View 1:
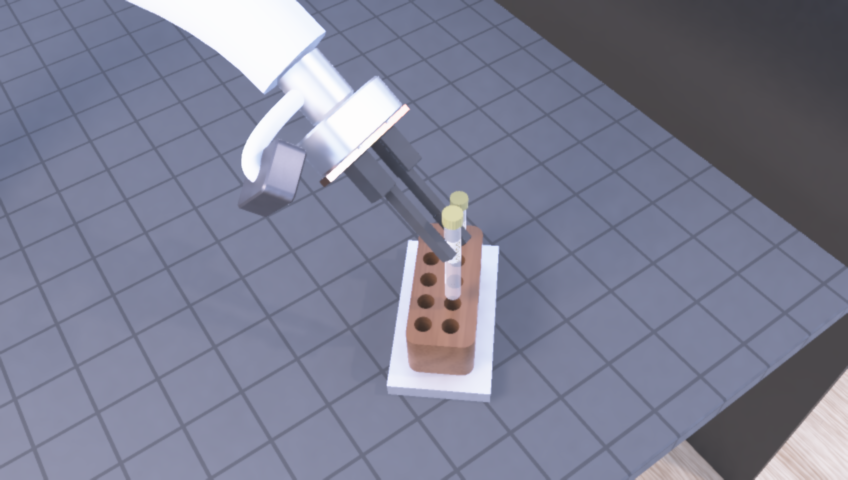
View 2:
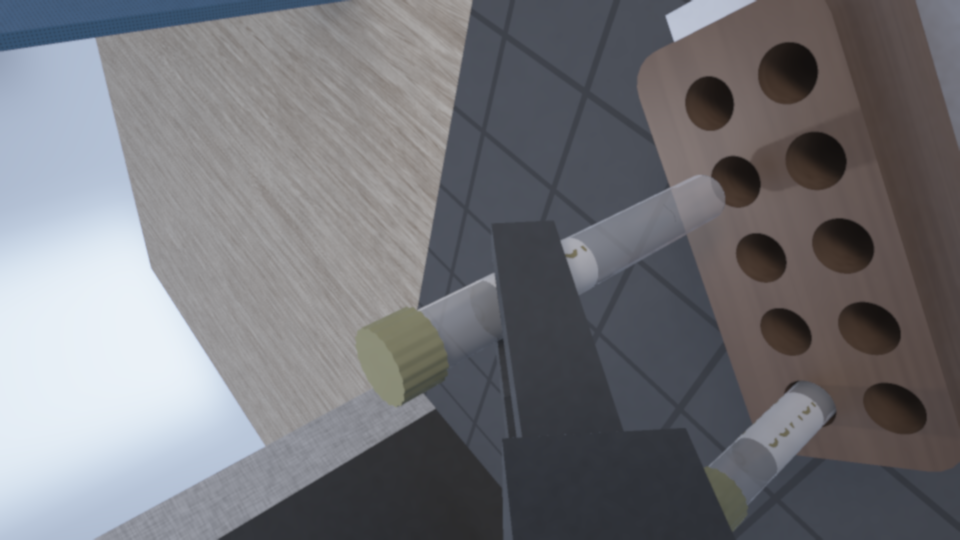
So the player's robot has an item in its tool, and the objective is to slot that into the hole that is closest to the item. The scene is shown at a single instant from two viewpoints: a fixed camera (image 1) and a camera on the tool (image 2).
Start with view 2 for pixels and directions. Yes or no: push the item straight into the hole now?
Yes. It's lined up and straight, so slide it straight in.
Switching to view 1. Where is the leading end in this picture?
[452, 294]
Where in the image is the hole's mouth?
[452, 303]
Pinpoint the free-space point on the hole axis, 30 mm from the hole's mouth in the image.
[452, 284]
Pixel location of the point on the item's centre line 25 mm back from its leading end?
[452, 277]
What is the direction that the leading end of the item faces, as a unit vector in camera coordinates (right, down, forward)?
[0.03, 0.62, 0.78]
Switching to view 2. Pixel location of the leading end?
[705, 196]
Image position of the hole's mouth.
[735, 182]
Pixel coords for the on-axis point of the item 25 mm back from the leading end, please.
[652, 224]
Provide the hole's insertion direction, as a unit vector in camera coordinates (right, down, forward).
[0.75, -0.36, 0.55]
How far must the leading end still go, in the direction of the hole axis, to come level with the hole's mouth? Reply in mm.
15.0 mm
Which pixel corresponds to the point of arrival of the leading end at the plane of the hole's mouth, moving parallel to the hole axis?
[733, 181]
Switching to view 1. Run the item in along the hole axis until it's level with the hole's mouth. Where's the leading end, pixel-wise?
[452, 303]
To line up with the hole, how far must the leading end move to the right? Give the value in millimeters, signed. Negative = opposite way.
-0.3
